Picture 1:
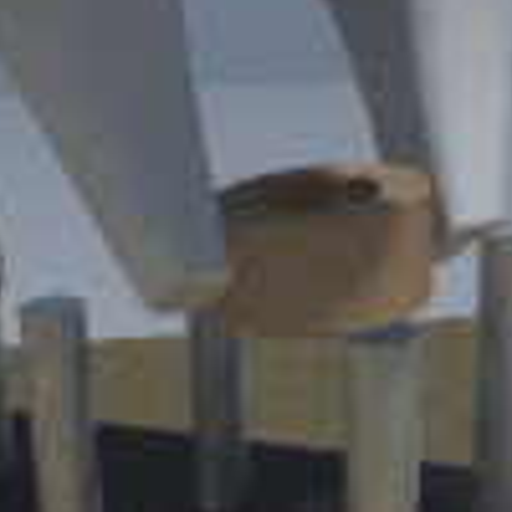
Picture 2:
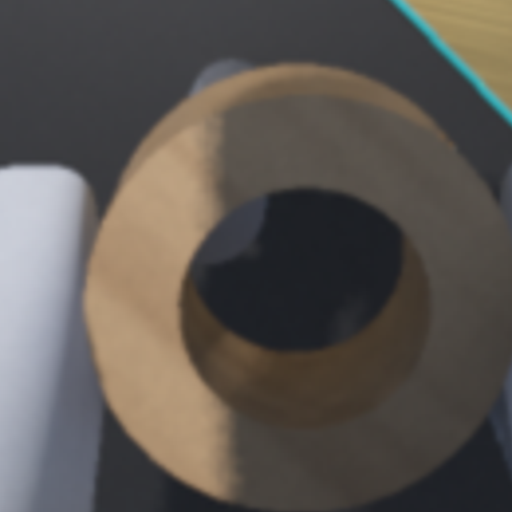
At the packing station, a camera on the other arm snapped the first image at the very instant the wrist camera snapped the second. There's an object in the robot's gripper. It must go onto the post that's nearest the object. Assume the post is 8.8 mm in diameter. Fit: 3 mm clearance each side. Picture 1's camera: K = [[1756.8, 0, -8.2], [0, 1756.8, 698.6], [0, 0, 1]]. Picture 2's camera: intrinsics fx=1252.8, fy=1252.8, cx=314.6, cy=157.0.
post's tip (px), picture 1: (381, 333)
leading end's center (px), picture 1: (321, 302)
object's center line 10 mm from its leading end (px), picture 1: (317, 217)
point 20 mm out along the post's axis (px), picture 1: (381, 161)
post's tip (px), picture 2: (203, 205)
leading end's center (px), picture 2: (296, 250)
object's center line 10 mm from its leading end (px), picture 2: (303, 296)
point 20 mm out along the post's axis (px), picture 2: (178, 291)
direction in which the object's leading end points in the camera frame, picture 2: [-0.06, -0.20, 0.98]
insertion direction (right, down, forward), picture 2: [-0.02, -0.20, 0.98]
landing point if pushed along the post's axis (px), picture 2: (296, 233)
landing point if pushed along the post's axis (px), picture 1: (322, 338)
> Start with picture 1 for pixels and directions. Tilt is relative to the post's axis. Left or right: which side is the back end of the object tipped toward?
Left
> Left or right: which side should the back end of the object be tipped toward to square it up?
Right
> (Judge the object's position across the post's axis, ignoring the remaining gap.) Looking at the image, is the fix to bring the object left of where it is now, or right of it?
The fix is to bring it right.
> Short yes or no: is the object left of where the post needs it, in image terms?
Yes
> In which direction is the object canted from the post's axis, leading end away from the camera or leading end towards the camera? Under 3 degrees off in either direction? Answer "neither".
neither
